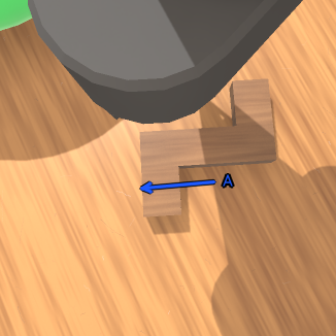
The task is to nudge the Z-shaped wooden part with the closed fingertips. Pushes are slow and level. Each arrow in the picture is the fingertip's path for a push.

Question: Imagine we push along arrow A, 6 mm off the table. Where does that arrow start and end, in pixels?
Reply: From (214, 181) to (142, 188)

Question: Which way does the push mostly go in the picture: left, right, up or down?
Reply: left

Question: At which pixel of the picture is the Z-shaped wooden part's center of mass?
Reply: (206, 147)

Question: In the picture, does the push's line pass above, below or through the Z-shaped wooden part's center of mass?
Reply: Below it

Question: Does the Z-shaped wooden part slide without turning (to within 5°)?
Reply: No.
